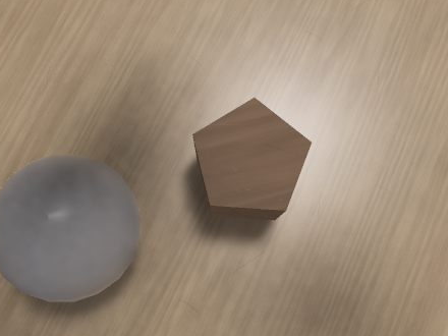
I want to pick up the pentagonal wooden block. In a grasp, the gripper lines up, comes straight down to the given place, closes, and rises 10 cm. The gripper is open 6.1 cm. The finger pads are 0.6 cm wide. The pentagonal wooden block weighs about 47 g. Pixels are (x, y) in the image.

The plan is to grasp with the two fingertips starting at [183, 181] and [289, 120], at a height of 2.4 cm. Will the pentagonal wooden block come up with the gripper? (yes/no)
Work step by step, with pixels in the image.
Way in: clear.
The fingers overlap it by 1.7 cm from their tips.
Width at the pads: 4.3 cm
Once gripped, the pads press on it about 20° from head-on.
Weight: about 47 g
Center of mass: [248, 166], 0.9 cm horizontally from the middle of where it's gripped
The pads can hold that.
Answer: yes
